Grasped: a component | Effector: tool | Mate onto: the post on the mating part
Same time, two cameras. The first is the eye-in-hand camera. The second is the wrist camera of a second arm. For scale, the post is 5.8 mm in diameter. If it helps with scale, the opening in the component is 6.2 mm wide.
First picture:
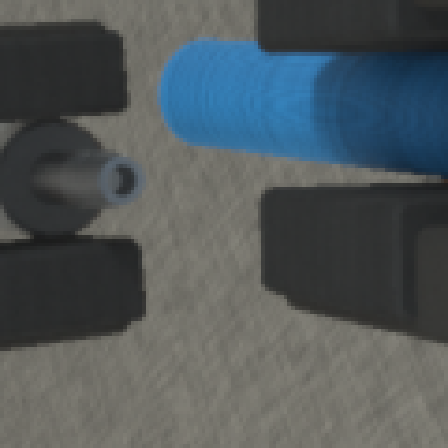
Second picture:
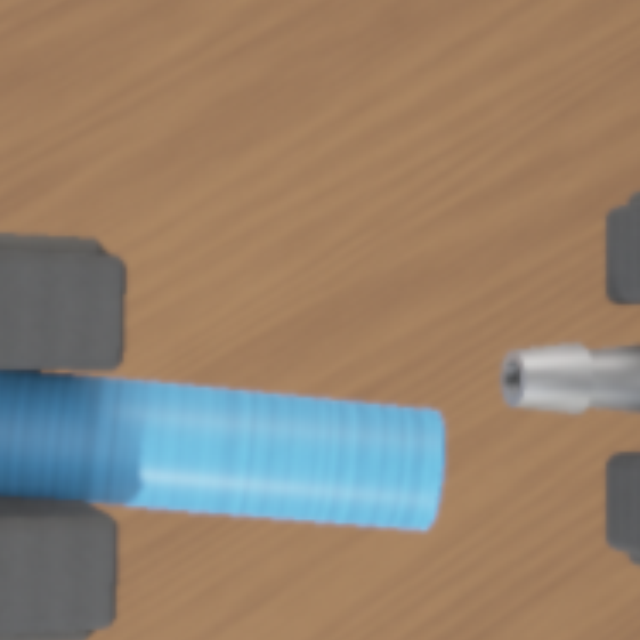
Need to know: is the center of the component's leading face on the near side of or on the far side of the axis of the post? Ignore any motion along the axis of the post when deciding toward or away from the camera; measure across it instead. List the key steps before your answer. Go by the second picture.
The second picture: leading end at [433, 470], post at [512, 378]
The first picture: leading end at [202, 92], post at [122, 180]
Let g be the gap along the axis, d the offset away from the second picture's camera, and s the offset downward in the second picture
s ≈ 7.4 mm
In the second picture it looks 6.6 mm out along the axis: 0.89 g + 0.45 d - 0.01 s = 6.6
In the first picture it looks 7.2 mm out along the axis: 0.29 g + 0.95 d - 0.14 s = 7.2
Solving: g = 3.7 mm, d = 7.5 mm
Final answer: far side
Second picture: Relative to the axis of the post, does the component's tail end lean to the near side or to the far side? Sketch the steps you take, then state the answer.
If it were straight, the component would be seen about 66° from end-on
It's seen about 80° from end-on
Its tail end leans 80 - 66 = 14° to the far side, so its leading end points to the near side
Final answer: far side
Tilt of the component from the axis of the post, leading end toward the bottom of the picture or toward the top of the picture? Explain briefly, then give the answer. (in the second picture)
Leading end at [433, 470]
30 mm back along its center line: [54, 435]
If it were straight, that would be at [60, 481]
The difference has a component of 43.9 px toward the top of the picture
At about 13.18 px/mm, that's 43.9 / 13.18 = 3.3 mm
Its tail end leans asin(3.3 / 30) = 6° that way, so its leading end points toward the bottom of the picture
Final answer: down
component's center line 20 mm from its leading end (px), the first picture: [333, 104]
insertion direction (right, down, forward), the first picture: [-0.34, 0.02, 0.94]
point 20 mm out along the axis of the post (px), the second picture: [270, 378]
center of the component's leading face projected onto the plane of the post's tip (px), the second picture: [473, 469]
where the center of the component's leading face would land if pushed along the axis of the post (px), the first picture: [189, 93]
